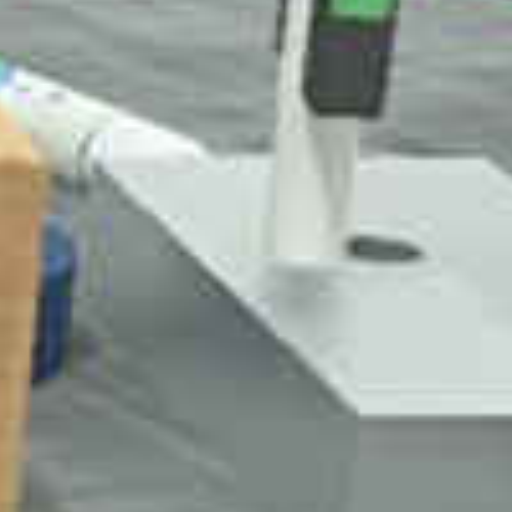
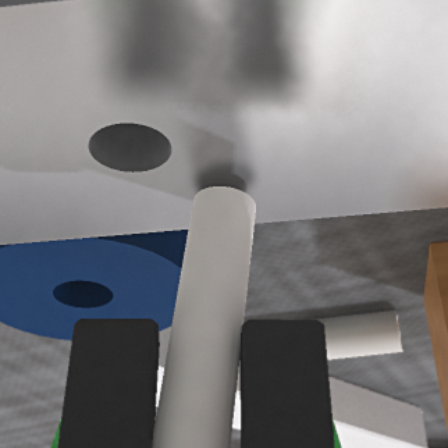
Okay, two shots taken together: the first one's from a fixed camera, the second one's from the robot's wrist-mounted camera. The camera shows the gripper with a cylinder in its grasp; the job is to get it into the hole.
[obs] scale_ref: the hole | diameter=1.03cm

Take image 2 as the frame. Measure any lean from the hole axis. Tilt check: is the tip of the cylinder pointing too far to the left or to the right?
right

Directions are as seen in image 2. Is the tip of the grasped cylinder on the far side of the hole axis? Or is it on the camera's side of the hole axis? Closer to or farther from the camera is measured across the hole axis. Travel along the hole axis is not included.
Far side

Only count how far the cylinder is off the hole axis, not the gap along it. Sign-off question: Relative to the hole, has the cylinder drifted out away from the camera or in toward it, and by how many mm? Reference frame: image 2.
Out away from the camera, 8.9 mm

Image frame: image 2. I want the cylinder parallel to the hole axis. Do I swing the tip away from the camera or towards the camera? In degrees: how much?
0 degrees
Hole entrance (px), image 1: (375, 249)
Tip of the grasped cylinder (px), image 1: (303, 259)
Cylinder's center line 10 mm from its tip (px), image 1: (313, 160)
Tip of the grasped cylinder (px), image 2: (224, 204)
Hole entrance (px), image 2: (130, 148)
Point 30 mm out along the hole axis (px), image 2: (104, 401)
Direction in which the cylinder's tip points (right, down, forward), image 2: [0.10, -0.71, 0.70]
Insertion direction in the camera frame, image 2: [-0.02, -0.72, 0.70]
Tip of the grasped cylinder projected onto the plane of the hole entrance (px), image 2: (224, 191)
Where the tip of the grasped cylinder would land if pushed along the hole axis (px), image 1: (300, 277)

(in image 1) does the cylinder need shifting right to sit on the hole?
yes

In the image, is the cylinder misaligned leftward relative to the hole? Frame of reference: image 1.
Yes

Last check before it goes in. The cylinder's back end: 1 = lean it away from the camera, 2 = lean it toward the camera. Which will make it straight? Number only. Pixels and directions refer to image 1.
2

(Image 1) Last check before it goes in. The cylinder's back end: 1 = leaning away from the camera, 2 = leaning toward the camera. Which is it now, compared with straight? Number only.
1
